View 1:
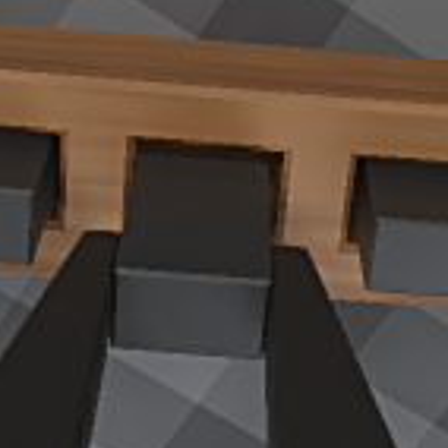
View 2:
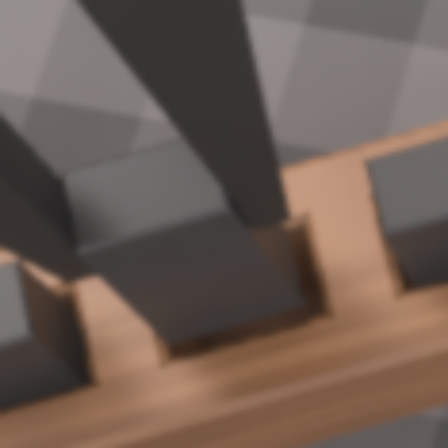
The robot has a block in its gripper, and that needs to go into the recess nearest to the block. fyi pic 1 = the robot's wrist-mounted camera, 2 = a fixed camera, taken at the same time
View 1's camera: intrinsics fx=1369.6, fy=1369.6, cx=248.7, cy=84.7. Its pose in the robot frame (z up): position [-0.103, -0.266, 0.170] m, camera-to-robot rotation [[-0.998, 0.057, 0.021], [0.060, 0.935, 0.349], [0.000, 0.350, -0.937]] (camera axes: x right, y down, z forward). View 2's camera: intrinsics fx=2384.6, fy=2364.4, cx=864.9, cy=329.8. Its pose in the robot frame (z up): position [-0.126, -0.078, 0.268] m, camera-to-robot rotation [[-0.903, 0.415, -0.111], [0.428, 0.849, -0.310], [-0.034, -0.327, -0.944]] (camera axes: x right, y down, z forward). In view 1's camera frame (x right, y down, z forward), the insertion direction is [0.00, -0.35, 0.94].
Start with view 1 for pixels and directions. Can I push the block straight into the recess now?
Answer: Yes. It's lined up and straight, so guide it straight in.
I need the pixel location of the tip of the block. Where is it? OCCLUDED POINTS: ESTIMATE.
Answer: x=200, y=192
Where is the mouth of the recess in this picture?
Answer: x=205, y=192
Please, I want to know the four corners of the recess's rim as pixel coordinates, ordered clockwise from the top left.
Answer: x=133, y=142, x=284, y=154, x=275, y=241, x=128, y=229
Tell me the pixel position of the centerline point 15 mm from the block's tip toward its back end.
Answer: x=195, y=249
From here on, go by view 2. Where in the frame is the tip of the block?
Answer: x=228, y=289
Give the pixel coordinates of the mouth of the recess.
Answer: x=235, y=289
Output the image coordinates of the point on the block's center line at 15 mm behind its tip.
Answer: x=188, y=242
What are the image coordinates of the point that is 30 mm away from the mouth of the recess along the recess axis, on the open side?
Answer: x=151, y=187
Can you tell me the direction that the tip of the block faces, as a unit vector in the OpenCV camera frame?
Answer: [0.03, 0.32, 0.95]
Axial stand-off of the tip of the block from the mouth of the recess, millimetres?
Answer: 0.2 mm
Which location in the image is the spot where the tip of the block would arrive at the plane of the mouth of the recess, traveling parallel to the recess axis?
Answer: x=229, y=290
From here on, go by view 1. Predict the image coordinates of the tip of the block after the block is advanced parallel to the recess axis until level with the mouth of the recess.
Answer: x=200, y=191
